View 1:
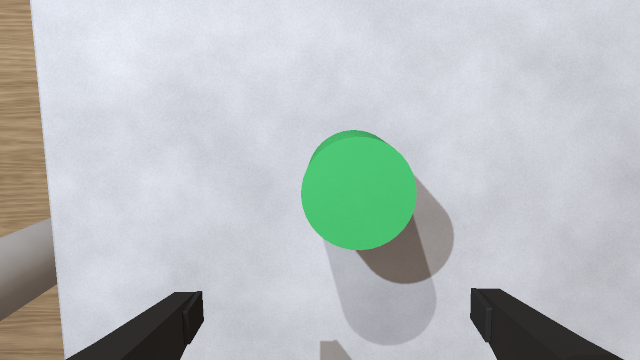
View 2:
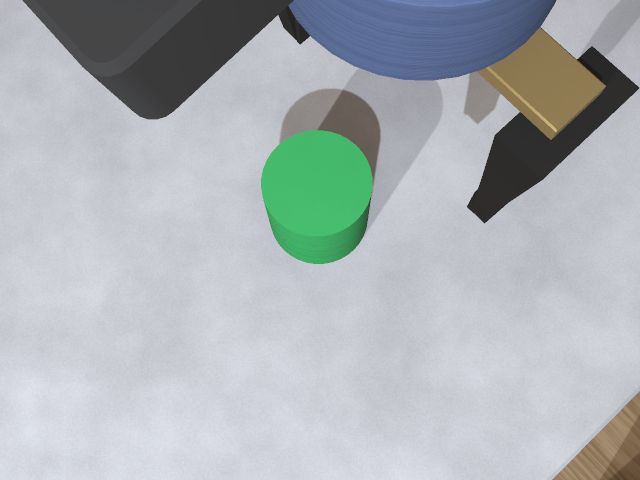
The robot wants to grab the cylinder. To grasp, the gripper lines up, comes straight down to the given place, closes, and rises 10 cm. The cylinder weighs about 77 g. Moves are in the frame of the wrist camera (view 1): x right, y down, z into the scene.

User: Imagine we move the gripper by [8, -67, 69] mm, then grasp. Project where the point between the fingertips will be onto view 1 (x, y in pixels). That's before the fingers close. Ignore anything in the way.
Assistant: [348, 127]

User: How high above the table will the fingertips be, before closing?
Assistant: 12 mm

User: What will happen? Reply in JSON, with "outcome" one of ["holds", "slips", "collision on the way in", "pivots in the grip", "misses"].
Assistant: {"outcome": "slips"}
